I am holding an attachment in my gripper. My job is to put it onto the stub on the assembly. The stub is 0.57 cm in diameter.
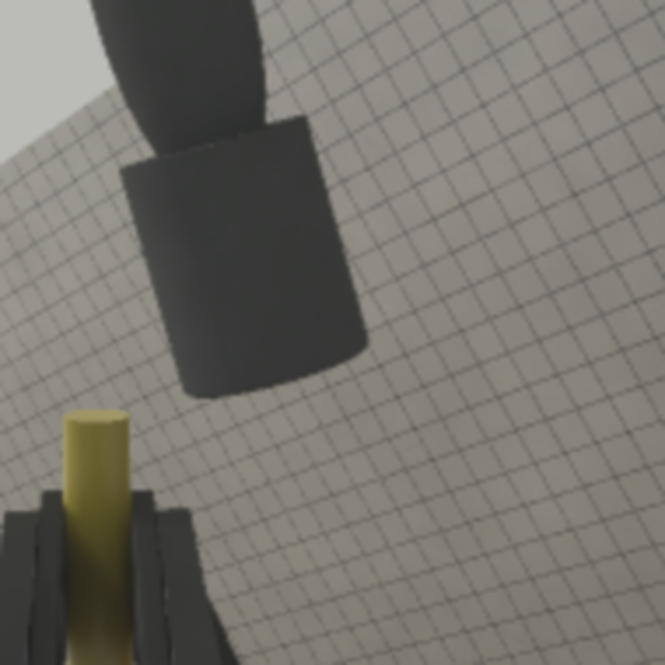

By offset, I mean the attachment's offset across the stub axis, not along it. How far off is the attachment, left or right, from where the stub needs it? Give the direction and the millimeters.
14.0 mm right

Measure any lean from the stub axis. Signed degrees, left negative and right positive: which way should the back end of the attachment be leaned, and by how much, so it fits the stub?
+15°

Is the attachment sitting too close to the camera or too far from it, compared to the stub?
Too close

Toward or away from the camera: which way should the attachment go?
Away from the camera

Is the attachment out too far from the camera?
No
